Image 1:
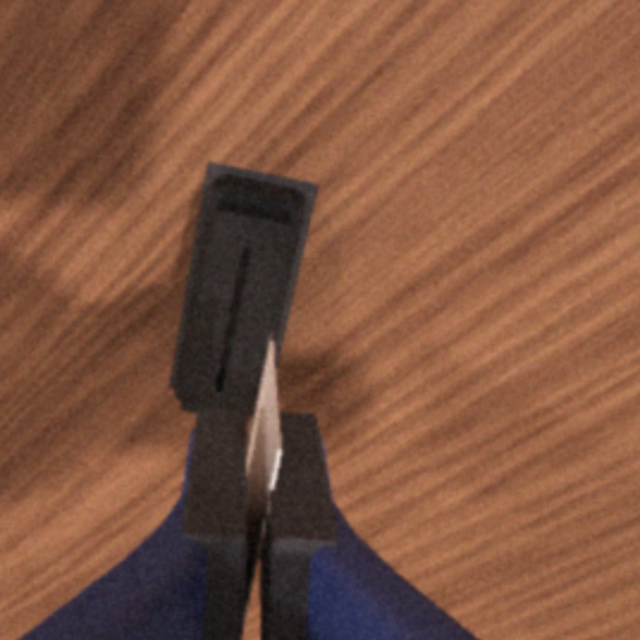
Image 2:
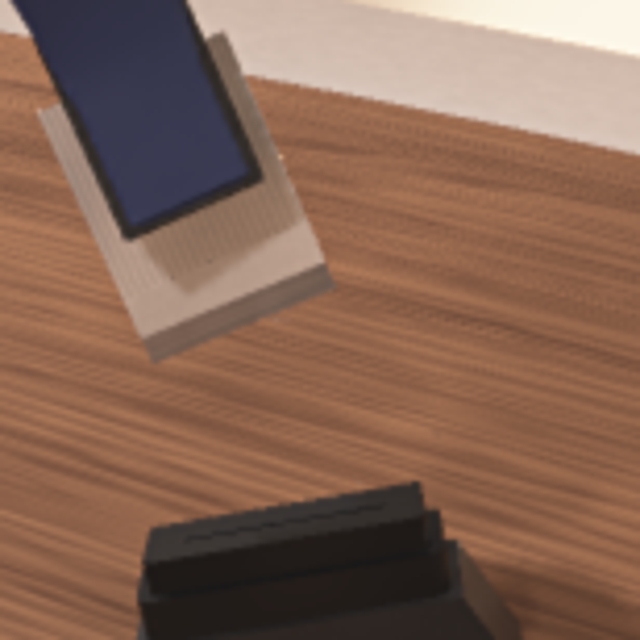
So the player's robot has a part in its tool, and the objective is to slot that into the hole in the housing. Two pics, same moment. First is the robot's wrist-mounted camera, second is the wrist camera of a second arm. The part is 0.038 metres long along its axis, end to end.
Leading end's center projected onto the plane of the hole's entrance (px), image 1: (268, 329)
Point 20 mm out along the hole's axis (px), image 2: (253, 388)
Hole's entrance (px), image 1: (232, 322)
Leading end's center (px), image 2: (244, 326)

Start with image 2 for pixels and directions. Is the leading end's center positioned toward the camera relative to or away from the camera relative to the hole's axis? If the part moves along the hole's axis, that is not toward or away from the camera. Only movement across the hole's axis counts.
Away

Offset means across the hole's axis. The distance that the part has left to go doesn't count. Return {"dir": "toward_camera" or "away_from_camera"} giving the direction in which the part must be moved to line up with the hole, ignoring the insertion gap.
{"dir": "toward_camera"}
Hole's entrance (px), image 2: (282, 521)

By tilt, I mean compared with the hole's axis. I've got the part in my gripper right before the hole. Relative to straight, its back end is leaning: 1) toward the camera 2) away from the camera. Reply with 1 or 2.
2

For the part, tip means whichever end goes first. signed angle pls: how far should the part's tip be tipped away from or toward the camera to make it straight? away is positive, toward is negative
+5°
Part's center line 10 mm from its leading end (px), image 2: (214, 260)
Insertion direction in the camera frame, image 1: [0.12, -0.42, 0.90]
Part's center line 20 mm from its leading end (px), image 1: (254, 488)
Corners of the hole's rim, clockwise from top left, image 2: (185, 537), (381, 503), (382, 506), (184, 540)
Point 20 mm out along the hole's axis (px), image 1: (216, 387)
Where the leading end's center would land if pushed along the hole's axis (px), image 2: (282, 503)
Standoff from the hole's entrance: 26.9 mm
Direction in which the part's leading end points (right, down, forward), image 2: [0.39, 0.86, 0.33]
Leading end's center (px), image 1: (253, 422)

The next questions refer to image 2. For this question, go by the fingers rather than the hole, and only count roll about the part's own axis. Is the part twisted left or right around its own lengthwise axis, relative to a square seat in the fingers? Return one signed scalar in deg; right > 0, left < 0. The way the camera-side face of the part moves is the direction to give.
-8
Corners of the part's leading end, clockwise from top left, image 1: (268, 336), (272, 336), (238, 504), (235, 504)
